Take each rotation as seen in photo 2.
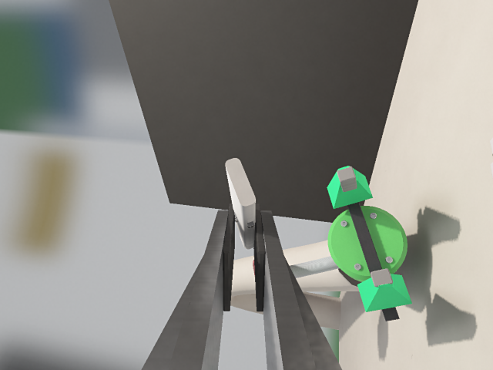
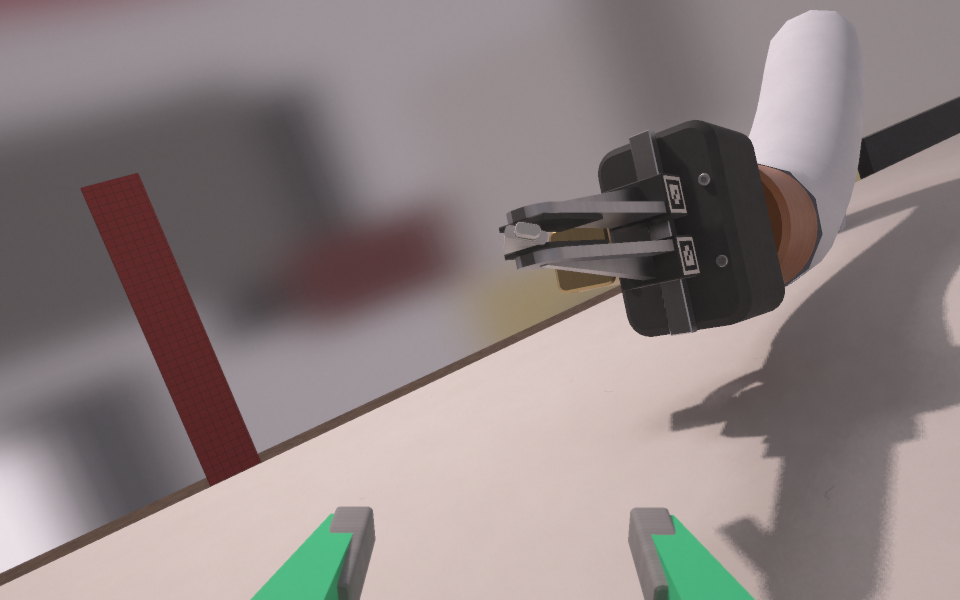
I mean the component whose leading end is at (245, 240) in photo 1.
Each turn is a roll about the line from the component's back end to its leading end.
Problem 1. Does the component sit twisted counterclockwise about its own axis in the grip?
no
